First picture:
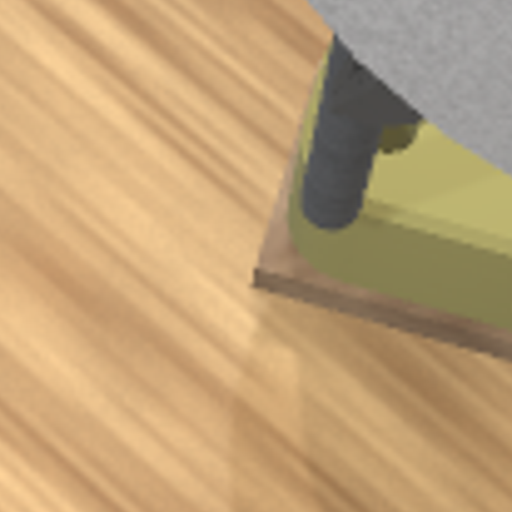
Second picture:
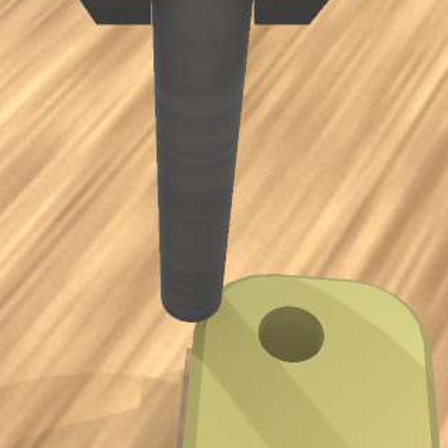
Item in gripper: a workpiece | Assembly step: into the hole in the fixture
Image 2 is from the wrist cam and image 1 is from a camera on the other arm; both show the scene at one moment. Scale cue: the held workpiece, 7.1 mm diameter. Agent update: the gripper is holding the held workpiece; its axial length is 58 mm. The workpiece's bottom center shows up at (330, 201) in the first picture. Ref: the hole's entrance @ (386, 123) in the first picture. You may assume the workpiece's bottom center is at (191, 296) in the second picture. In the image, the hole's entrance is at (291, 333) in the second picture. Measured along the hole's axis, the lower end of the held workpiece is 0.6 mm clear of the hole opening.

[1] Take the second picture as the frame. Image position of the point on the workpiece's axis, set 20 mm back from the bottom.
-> (196, 167)

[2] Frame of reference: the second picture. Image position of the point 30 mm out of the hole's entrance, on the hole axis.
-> (351, 120)

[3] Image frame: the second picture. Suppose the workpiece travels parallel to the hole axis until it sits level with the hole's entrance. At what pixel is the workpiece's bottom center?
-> (191, 299)

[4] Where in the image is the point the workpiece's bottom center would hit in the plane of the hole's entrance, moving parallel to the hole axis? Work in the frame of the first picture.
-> (330, 204)

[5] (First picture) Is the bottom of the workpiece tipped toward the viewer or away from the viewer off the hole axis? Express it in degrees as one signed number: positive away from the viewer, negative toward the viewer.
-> 0

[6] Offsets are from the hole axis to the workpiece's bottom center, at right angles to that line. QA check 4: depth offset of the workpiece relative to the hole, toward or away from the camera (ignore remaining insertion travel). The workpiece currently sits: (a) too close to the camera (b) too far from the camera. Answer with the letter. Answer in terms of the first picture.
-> a

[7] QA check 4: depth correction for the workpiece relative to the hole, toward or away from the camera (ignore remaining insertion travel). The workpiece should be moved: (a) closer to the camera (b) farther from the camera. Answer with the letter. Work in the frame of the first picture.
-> b
